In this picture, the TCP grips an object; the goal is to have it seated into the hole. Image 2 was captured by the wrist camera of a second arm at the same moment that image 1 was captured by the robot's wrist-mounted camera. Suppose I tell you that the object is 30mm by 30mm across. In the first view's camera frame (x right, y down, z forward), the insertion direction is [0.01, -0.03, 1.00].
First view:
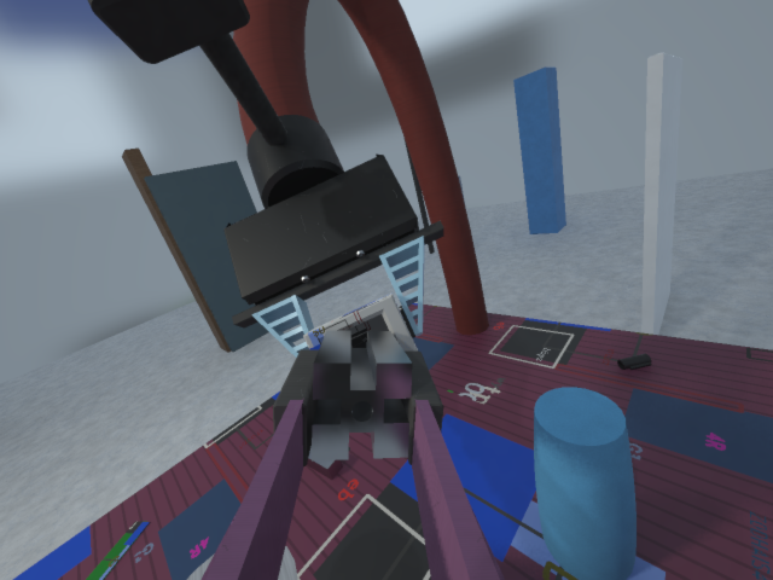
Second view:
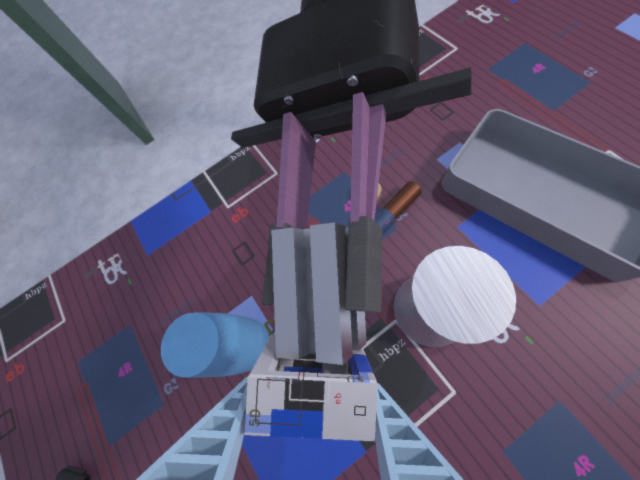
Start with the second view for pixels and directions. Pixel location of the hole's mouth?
(314, 355)
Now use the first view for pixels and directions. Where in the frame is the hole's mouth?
(365, 356)
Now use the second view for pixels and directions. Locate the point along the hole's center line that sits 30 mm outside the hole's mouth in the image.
(318, 287)
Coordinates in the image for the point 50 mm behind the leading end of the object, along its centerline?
(318, 237)
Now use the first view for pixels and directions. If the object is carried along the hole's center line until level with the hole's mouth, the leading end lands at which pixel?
(358, 360)
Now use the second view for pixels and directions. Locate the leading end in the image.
(323, 350)
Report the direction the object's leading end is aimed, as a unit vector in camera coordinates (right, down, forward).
[0.05, 0.99, -0.09]
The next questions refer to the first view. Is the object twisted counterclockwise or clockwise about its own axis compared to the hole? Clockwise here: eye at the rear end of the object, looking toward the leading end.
clockwise
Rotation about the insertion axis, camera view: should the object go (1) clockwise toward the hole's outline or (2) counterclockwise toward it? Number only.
2
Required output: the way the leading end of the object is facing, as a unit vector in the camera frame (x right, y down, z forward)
[-0.11, -0.06, 0.99]
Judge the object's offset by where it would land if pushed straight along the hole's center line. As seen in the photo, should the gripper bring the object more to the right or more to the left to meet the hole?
It should bring it more to the right.
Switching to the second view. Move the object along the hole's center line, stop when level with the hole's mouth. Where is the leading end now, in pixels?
(323, 355)
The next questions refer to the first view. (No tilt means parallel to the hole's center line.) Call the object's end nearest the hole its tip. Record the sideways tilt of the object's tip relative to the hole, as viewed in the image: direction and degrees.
Left, 6.9°
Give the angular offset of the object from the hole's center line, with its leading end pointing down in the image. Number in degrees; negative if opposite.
-1.4
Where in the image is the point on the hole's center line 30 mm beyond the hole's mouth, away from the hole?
(360, 375)
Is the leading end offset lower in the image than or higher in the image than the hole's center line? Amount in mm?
lower, 1.9 mm
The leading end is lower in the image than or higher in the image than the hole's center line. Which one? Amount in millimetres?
lower, 1.9 mm
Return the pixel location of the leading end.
(358, 361)
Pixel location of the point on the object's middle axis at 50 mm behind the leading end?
(361, 406)
